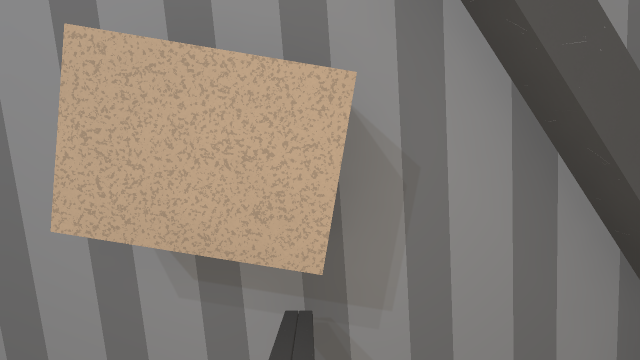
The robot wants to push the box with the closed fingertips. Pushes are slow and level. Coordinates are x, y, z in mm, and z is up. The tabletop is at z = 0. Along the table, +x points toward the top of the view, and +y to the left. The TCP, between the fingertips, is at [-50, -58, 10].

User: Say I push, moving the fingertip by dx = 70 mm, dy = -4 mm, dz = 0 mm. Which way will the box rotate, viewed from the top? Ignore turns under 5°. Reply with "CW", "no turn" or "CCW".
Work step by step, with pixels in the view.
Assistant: The push goes from [298, 321] to [306, 156].
In the view, it goes mostly up.
The center of mass is at [221, 155]. Projected to the push's height, it's at [229, 155].
The push's line passes right of the center of mass.
Pushing up, right of the center of mass, turns it counterclockwise.
Answer: CCW
